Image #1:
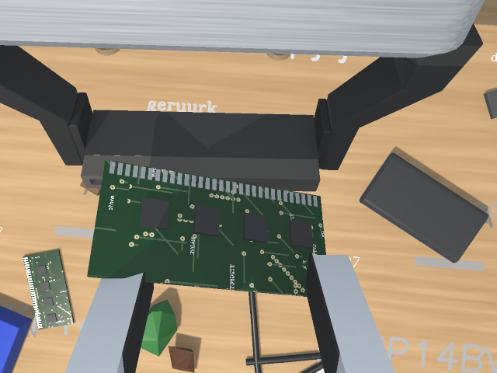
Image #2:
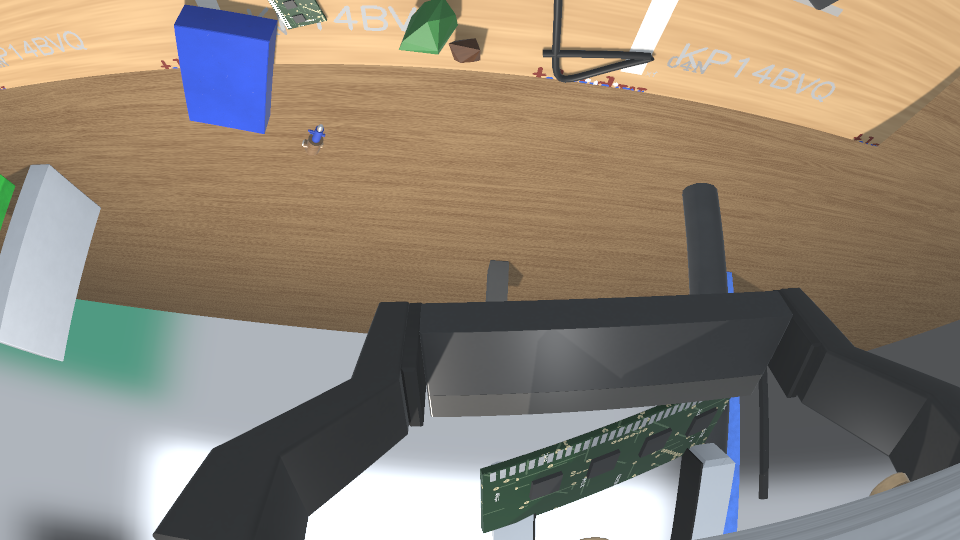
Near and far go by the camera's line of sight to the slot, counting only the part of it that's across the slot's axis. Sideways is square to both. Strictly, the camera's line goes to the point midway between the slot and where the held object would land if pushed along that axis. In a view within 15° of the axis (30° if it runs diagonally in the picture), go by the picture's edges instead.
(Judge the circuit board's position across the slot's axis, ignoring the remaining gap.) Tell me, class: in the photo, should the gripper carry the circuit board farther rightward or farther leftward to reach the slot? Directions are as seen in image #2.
It should carry it farther leftward.
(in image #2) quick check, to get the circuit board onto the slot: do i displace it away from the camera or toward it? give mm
away from the camera, 2.7 mm
